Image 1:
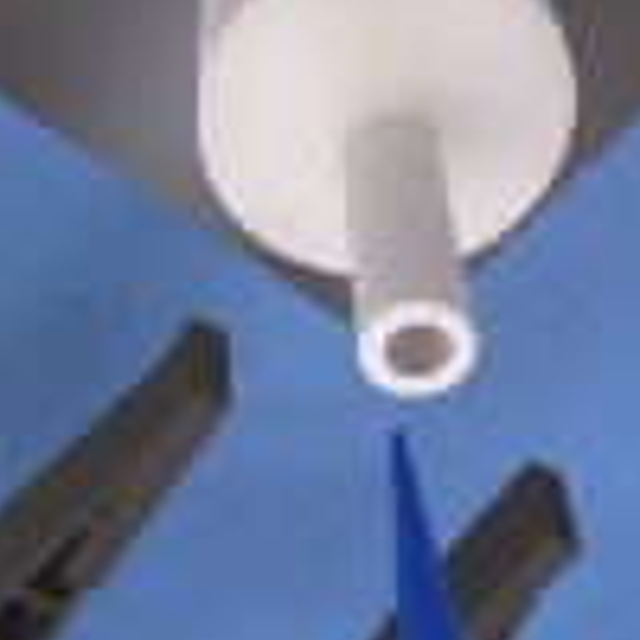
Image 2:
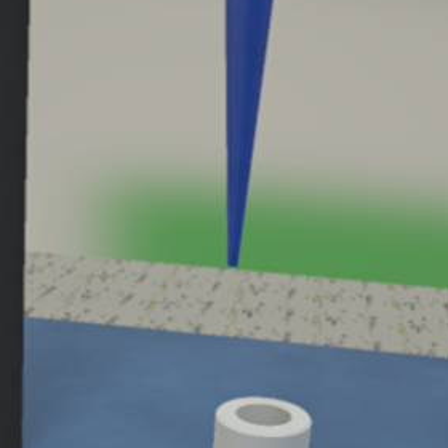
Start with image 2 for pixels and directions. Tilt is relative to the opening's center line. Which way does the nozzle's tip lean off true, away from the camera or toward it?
Toward
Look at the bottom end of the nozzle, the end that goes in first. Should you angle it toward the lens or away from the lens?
away
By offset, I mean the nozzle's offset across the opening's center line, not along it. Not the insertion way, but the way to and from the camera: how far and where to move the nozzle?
1 mm closer to the camera
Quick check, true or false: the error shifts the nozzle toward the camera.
False
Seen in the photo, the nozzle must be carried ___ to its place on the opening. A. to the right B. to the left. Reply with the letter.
A
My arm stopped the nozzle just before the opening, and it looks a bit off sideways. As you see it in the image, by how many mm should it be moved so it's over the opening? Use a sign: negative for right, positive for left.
-6 mm
